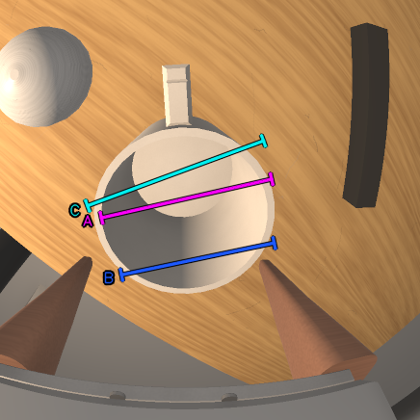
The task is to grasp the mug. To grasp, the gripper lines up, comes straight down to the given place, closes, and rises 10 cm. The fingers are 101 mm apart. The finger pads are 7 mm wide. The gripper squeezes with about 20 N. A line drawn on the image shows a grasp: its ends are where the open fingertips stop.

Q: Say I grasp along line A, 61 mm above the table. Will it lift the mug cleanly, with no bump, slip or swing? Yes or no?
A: Yes
